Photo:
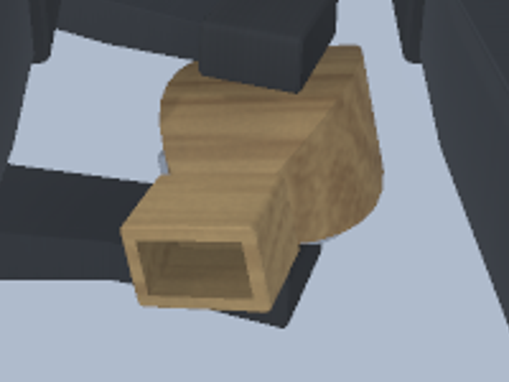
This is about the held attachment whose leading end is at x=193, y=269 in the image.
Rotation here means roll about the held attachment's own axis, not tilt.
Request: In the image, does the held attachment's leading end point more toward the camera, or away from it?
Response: toward
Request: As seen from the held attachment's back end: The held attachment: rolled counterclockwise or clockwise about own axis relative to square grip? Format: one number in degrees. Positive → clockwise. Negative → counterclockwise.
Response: 13.5
